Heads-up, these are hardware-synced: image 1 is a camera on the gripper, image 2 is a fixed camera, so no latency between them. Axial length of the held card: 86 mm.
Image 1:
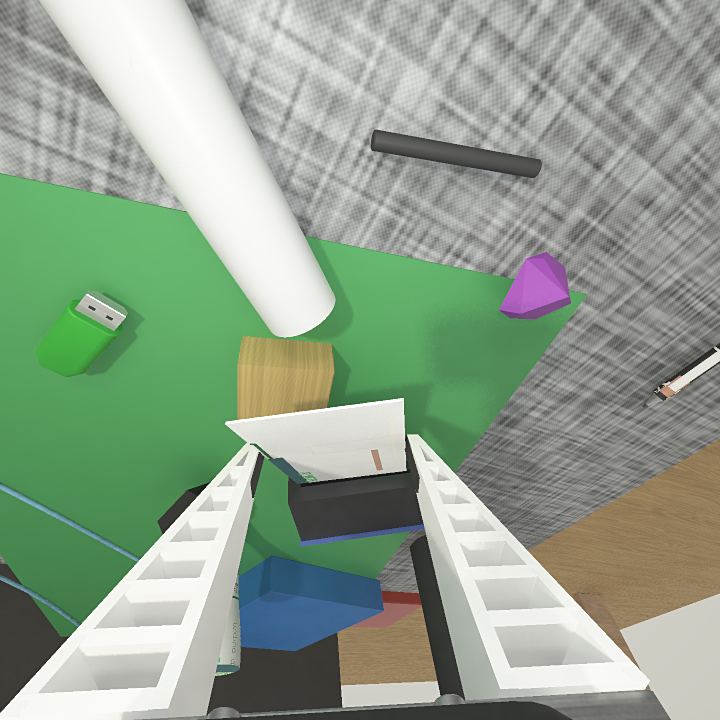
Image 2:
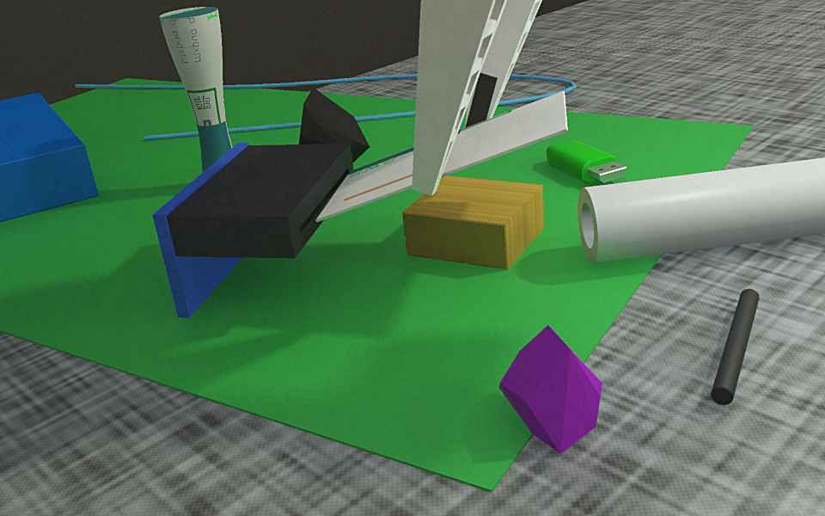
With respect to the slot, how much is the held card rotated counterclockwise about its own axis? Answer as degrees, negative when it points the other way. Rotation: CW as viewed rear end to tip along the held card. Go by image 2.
-3

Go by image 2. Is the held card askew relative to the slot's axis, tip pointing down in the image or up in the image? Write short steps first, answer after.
Tip at [334, 194]
50 mm back along its center line: [464, 146]
If it were straight, that would be at [472, 194]
The difference has a component of 47.7 px up in the image
At about 2.94 px/mm, that's 47.7 / 2.94 = 16.2 mm
Its rear end leans asin(16.2 / 50) = 19° that way, so its tip points down in the image
Answer: down

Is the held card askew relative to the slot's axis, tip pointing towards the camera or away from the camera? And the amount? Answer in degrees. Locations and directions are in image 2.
away, 1°

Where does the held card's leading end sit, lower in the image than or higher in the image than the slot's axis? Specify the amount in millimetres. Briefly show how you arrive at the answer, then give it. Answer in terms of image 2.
Tip at [334, 194], slot at [326, 198]
Gap along the axis ≈ 2.6 mm
Pushed straight in, it lands at [327, 194]
Its miss has a component of 3.6 px up in the image
Scale that way ≈ 2.81 px/mm
Offset = 3.6 / 2.81 = 1.3 mm
Answer: higher, 1.3 mm

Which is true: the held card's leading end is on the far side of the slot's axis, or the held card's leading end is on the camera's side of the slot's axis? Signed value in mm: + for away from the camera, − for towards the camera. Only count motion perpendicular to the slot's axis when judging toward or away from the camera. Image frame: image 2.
1.9

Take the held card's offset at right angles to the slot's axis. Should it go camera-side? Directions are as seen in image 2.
Yes.
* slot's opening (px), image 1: [356, 478]
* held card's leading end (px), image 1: [351, 476]
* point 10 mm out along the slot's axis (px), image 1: [354, 466]
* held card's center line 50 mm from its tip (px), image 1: [333, 446]
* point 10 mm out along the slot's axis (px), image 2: [352, 198]
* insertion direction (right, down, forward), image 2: [-0.97, -0.01, 0.24]
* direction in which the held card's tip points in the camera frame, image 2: [-0.91, 0.31, 0.27]
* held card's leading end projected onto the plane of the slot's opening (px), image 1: [351, 479]

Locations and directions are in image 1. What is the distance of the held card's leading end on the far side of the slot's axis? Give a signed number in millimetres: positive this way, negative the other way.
-0.5
